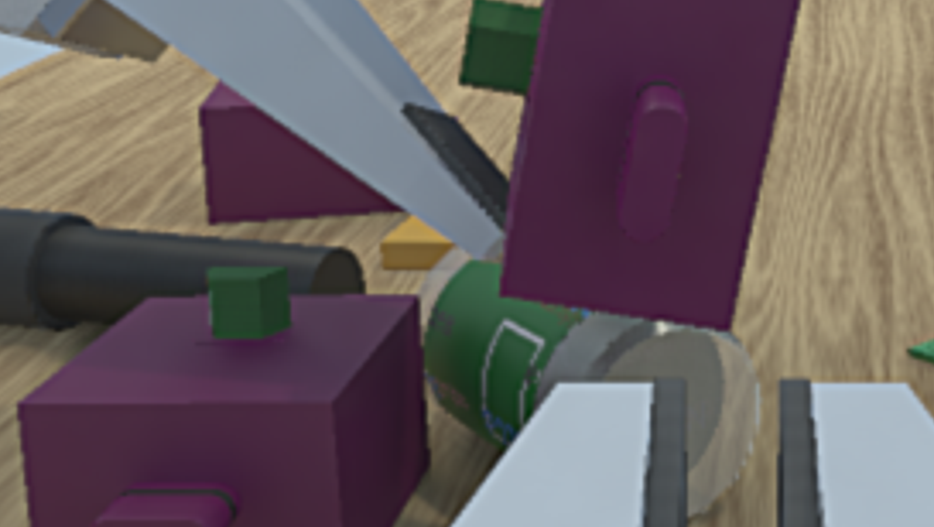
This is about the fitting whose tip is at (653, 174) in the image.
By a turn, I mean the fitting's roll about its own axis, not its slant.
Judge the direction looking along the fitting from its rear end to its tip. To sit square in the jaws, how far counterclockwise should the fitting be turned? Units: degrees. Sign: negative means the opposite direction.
31

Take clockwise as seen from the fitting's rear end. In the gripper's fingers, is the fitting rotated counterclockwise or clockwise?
Clockwise
